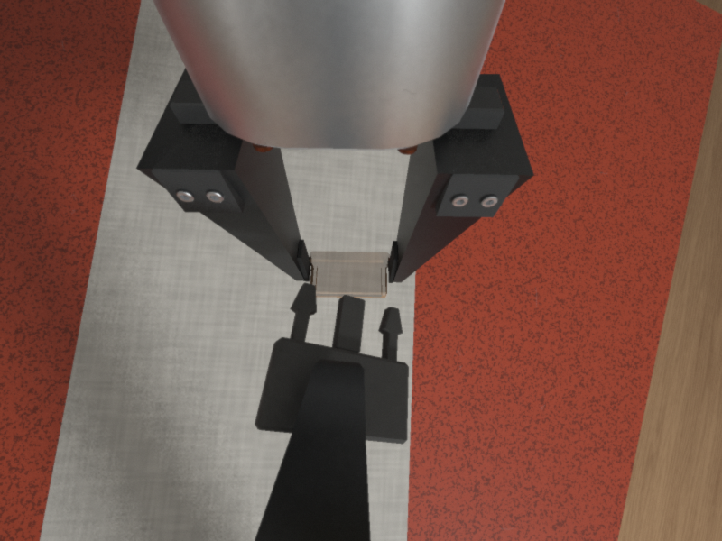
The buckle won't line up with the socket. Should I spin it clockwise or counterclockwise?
Spin it 25° counterclockwise.
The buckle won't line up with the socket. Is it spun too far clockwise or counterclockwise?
It's spun 25° too far clockwise.
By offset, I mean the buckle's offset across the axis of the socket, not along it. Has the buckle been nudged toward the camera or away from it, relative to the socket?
Toward it
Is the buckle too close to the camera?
Yes.
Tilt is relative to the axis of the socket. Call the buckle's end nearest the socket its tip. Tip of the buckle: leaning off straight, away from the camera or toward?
Away
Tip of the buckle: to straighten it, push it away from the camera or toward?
Toward
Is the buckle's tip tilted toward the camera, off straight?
No.
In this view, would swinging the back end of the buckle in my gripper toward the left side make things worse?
Yes
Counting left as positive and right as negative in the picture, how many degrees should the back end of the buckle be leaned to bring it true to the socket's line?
-5°
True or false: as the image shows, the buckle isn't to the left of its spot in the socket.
True
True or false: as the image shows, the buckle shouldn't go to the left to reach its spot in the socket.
False
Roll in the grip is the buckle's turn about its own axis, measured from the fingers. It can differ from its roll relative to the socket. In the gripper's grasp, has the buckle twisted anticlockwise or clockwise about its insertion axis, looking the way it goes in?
Clockwise
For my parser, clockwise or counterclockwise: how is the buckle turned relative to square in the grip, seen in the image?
clockwise
